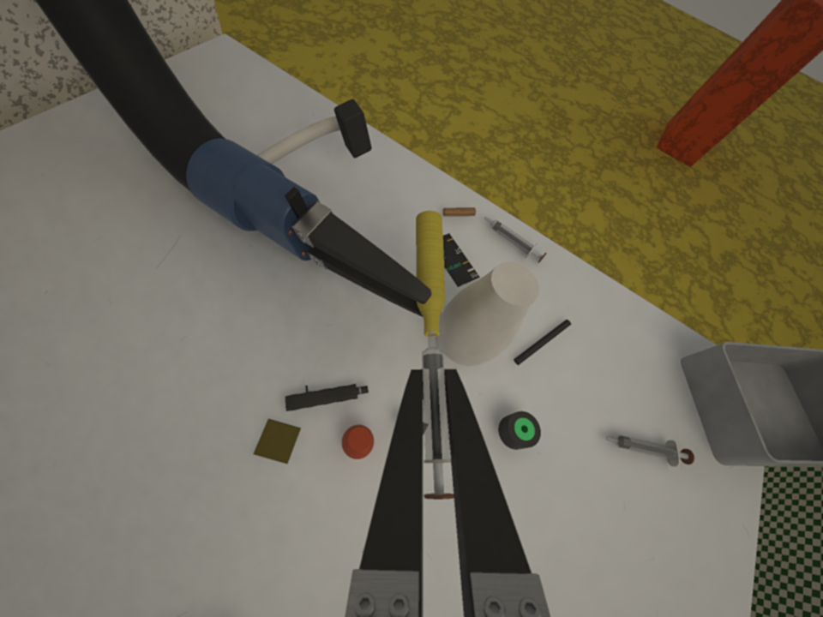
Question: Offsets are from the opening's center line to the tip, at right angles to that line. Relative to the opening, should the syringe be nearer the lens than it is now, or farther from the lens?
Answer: Farther
